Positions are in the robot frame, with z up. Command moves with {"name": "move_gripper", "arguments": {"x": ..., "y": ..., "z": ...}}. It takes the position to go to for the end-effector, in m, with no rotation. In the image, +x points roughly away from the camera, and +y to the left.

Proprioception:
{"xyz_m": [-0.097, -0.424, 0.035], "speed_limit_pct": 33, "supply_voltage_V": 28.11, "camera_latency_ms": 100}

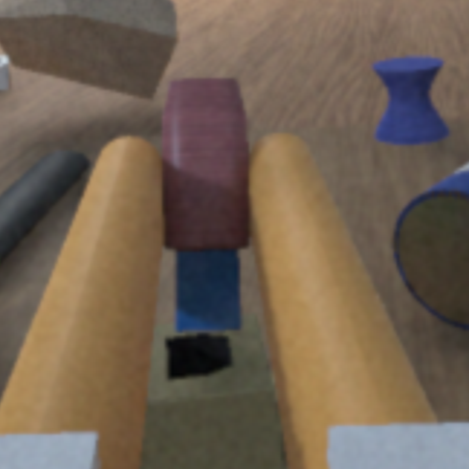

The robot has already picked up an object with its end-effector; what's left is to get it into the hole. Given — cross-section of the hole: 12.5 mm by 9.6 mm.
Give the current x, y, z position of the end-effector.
[-0.097, -0.424, 0.035]

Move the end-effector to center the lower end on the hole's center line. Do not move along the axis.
{"name": "move_gripper", "arguments": {"x": -0.099, "y": -0.422, "z": 0.035}}

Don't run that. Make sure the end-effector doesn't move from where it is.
{"name": "move_gripper", "arguments": {"x": -0.097, "y": -0.424, "z": 0.035}}
